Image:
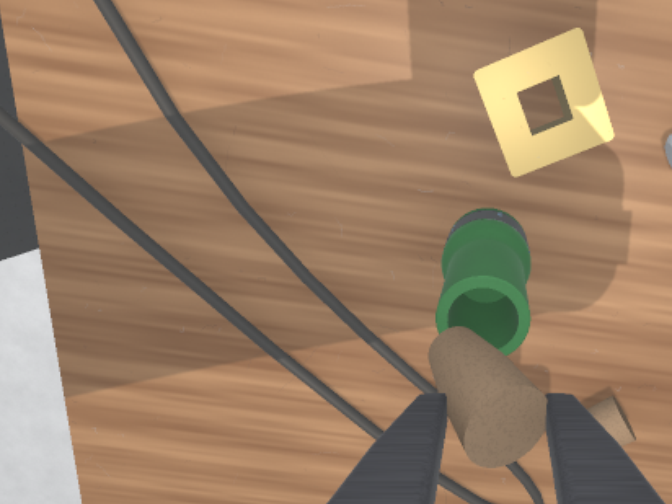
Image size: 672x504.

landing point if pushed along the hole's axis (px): (454, 344)
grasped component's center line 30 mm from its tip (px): (507, 426)
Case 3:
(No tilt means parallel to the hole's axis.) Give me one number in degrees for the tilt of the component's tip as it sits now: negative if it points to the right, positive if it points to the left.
+26°
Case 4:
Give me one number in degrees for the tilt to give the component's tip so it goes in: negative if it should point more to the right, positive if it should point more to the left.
-26°
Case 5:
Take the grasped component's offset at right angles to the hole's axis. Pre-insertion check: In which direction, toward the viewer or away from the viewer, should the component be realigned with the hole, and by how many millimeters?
Toward the viewer, 7.7 mm
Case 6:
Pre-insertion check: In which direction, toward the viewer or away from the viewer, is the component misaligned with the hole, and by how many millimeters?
Away from the viewer, 7.7 mm
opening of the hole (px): (483, 320)
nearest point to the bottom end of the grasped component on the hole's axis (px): (482, 326)
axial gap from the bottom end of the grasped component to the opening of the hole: 3.1 mm
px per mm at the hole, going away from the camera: 3.5
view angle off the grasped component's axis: 38°
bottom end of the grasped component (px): (453, 350)
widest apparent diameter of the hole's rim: 71 px
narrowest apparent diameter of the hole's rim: 64 px
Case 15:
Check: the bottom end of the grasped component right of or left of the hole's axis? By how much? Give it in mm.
left, 6.6 mm
